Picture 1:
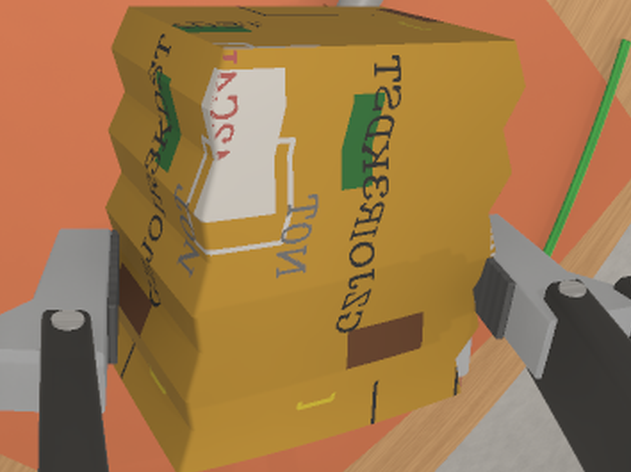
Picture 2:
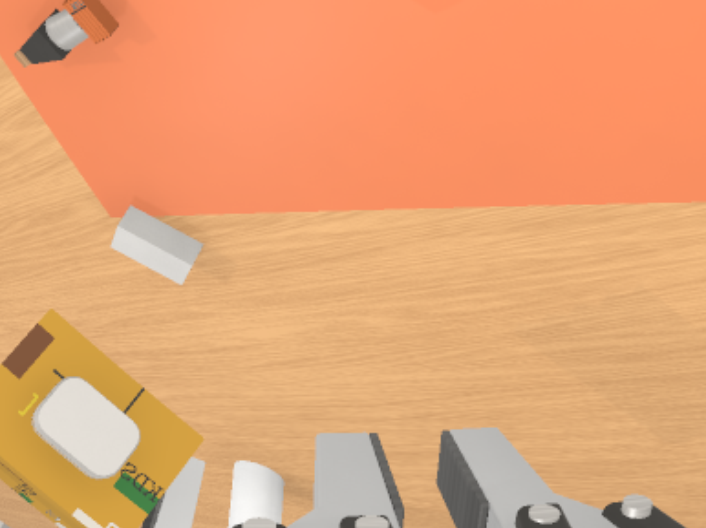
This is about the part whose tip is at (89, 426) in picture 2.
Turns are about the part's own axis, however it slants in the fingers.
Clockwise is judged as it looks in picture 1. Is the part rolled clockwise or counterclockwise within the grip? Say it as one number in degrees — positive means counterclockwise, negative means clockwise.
19

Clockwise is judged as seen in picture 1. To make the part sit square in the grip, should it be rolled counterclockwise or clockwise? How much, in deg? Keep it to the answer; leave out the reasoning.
19° clockwise

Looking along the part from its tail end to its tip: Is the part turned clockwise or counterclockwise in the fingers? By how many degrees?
19° counterclockwise

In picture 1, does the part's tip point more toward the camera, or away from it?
Away

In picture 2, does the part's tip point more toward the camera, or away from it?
Toward
